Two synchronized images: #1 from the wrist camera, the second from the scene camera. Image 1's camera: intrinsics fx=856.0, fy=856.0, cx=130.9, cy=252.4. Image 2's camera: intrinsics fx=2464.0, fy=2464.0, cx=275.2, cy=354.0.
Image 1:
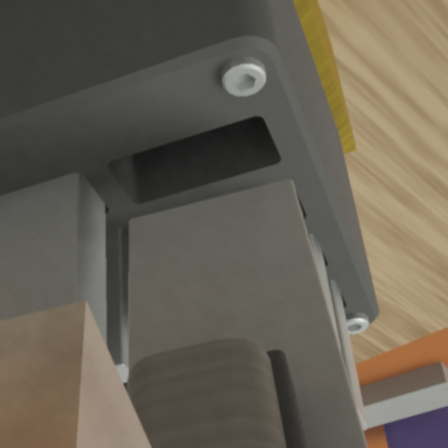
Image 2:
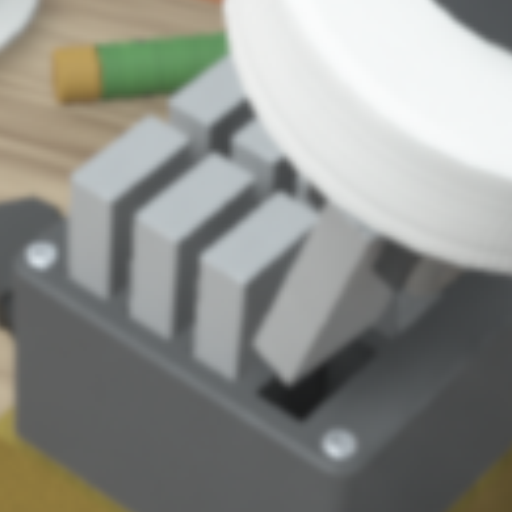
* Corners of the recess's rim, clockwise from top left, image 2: (253, 393), (332, 322), (380, 351), (301, 424)
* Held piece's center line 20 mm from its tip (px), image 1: (229, 318)
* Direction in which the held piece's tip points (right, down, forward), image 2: [-0.24, 0.45, 0.86]
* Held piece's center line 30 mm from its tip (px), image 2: (359, 253)
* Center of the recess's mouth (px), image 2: (317, 372)
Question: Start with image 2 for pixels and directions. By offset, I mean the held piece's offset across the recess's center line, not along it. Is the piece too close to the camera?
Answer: Yes.
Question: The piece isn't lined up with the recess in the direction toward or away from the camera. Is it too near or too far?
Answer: Too near
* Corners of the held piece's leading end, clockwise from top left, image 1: (127, 218), (291, 177), (305, 235), (148, 273)
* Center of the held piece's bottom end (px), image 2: (316, 331)
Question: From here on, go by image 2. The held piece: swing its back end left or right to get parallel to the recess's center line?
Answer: Left
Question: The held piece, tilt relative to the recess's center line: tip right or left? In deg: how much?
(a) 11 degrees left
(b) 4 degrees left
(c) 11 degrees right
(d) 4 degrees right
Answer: a
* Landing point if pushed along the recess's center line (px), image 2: (309, 379)
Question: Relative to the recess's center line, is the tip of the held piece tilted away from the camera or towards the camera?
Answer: Away
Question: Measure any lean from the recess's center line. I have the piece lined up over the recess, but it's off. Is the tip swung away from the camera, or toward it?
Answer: Away from the camera.
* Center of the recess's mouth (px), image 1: (194, 162)
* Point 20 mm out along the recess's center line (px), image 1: (204, 268)
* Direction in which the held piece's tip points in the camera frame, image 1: [0.00, -0.60, 0.80]
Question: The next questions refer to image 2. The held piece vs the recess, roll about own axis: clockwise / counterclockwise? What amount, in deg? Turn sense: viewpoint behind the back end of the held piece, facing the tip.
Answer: Clockwise, 7 degrees
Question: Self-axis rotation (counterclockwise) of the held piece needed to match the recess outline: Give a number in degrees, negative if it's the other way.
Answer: 7
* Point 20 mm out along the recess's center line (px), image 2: (327, 300)
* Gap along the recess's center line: 13 mm
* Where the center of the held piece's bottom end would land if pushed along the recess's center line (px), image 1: (209, 157)
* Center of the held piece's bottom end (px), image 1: (217, 227)
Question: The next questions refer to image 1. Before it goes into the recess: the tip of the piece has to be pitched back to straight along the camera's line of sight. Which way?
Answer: Toward the lens
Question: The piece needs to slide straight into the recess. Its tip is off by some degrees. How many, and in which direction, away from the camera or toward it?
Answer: 18 degrees, away from the camera.
